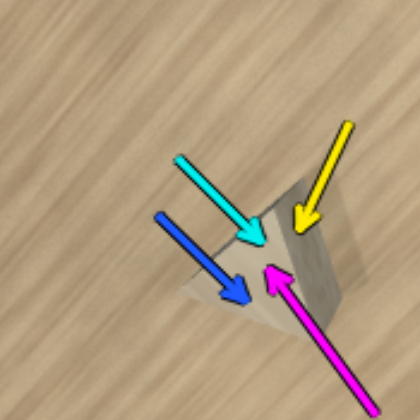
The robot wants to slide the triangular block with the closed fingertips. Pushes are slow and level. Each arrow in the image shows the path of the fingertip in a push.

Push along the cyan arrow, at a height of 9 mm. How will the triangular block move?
It slides along with almost no turn.
